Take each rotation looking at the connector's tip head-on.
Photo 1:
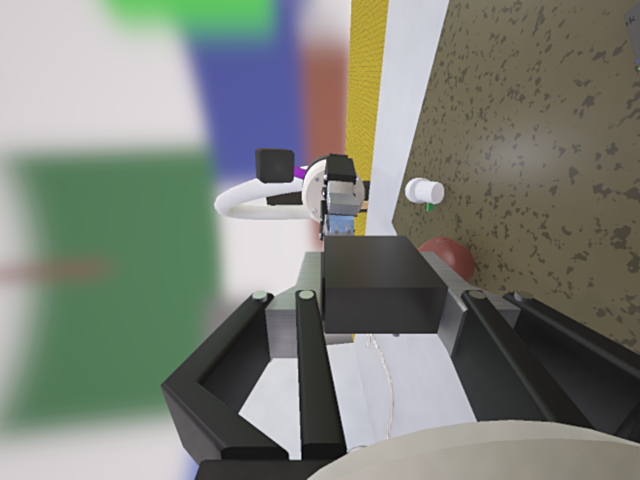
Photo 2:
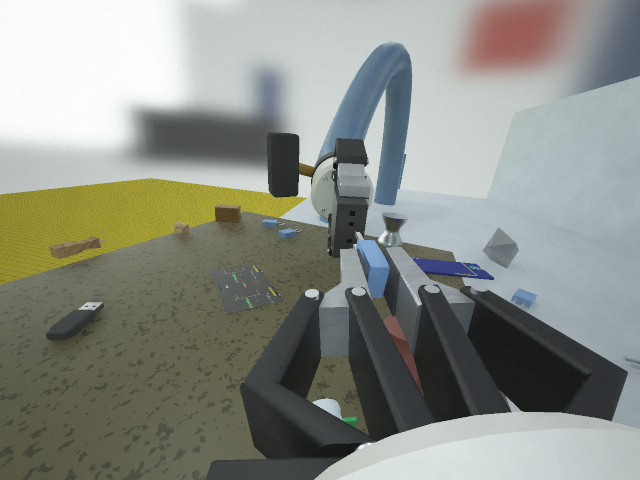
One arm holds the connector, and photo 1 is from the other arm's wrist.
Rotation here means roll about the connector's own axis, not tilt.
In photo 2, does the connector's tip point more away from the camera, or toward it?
away

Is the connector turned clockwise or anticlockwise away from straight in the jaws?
anticlockwise

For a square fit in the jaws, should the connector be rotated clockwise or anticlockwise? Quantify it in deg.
8 degrees clockwise
